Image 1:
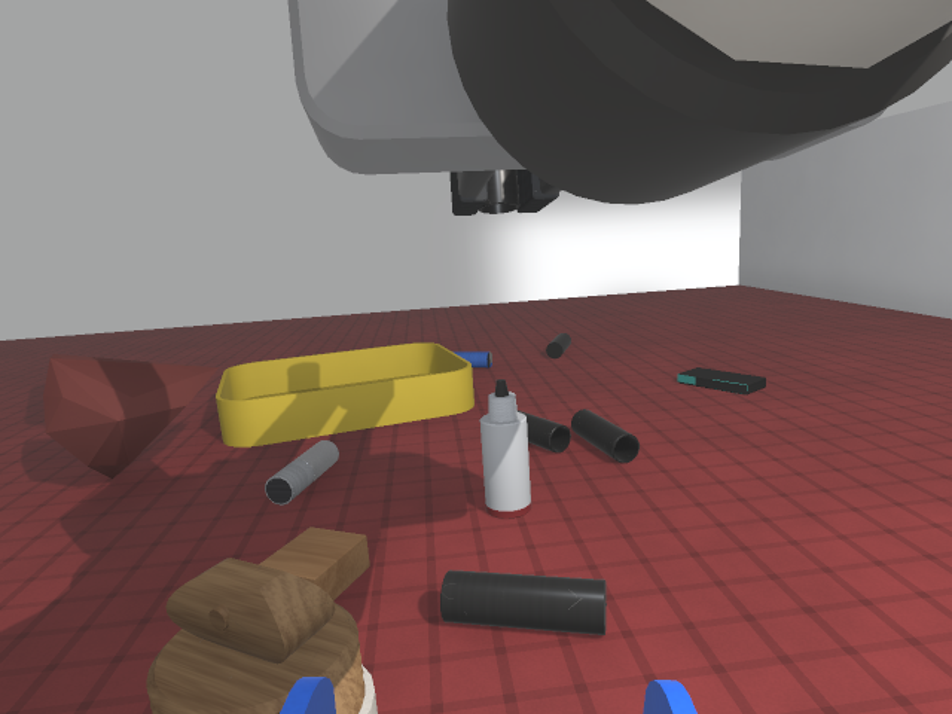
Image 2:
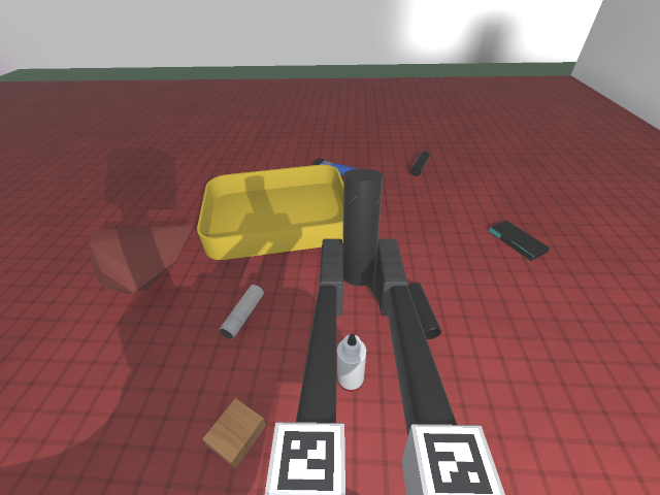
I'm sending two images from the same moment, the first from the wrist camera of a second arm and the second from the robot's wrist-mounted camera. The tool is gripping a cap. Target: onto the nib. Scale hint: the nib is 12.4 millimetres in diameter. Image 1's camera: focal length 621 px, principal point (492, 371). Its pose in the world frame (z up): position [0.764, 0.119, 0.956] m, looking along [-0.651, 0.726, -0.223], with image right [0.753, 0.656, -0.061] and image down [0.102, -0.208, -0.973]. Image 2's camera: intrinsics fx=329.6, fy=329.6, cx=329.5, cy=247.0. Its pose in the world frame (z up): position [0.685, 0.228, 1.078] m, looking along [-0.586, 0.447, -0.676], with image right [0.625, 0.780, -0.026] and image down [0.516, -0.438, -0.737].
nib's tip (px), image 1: (500, 380)
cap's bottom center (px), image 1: (499, 208)
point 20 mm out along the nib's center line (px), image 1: (498, 332)
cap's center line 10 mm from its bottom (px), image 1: (496, 181)
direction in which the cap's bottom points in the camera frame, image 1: [0.08, 1.00, 0.01]
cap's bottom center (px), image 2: (358, 276)
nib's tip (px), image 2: (352, 336)
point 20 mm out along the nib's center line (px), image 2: (352, 317)
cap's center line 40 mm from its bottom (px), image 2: (362, 195)
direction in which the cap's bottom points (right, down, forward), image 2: [0.00, 0.86, 0.50]
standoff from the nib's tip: 68 mm
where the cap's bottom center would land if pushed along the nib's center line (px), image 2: (354, 352)
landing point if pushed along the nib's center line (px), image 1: (509, 386)

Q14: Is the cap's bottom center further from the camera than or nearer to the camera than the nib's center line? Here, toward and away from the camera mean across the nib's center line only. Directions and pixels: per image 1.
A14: nearer

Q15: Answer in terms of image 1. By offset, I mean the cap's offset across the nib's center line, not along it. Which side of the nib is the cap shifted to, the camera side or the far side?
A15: The camera side, 11 mm.

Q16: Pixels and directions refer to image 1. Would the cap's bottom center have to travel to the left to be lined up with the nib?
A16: yes

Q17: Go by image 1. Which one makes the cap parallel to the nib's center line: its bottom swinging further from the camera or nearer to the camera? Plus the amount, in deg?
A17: further, 12 degrees

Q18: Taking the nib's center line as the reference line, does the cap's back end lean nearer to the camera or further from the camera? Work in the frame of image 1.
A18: further

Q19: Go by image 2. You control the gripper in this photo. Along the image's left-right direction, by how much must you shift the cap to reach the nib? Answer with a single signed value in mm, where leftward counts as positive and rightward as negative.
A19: +2 mm

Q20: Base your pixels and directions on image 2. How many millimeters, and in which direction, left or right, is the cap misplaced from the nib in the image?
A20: 2 mm, right
